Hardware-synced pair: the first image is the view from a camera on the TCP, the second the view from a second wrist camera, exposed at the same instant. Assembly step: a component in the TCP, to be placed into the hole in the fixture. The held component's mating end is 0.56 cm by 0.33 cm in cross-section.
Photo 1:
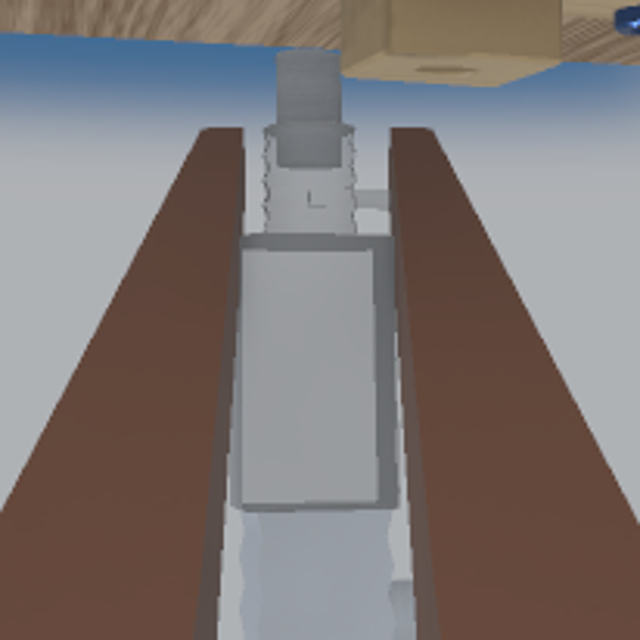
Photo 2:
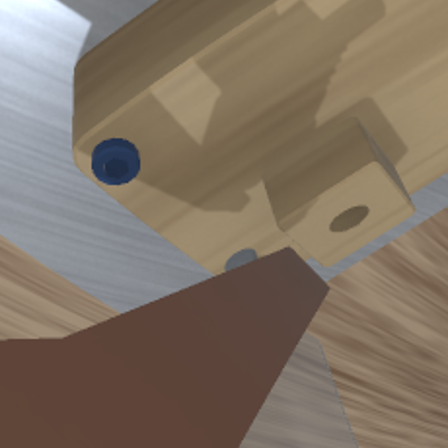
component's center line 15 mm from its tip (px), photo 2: [261, 347]
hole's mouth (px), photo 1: [447, 71]
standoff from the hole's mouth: 1 mm

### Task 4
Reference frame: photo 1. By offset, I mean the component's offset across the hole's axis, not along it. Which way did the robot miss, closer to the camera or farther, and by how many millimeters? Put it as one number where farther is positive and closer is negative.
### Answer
-11 mm

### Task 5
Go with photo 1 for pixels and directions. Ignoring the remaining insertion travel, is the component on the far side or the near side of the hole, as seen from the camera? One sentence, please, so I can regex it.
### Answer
It is on the near side.
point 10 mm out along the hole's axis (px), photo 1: [448, 178]
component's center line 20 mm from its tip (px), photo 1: [310, 291]
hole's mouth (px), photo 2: [349, 219]

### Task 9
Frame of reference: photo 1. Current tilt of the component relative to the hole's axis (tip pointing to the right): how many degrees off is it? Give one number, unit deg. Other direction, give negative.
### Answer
-2

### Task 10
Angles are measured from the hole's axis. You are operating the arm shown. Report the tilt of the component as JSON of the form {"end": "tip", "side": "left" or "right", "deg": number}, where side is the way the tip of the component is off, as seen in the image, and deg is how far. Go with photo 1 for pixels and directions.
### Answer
{"end": "tip", "side": "left", "deg": 2}
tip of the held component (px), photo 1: [308, 54]

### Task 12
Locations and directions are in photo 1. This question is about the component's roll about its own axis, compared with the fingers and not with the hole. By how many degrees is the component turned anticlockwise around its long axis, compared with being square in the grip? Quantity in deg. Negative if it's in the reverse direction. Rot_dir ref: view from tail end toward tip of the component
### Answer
-11
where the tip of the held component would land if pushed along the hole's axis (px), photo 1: [308, 47]
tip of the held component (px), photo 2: [240, 260]

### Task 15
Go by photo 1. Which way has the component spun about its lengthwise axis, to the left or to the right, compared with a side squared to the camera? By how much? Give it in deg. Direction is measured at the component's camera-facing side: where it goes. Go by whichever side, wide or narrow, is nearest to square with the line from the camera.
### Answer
right, 11°
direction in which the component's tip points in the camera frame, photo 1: [-0.01, -0.98, 0.20]
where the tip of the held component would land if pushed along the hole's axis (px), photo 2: [239, 256]

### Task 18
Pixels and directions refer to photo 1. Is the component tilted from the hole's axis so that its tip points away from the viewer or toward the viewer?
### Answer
away

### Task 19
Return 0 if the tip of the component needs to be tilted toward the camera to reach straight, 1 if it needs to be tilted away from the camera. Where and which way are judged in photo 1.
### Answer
0

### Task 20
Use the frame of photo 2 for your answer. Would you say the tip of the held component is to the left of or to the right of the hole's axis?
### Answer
left

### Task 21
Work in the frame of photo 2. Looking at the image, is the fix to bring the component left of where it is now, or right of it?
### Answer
The fix is to bring it right.
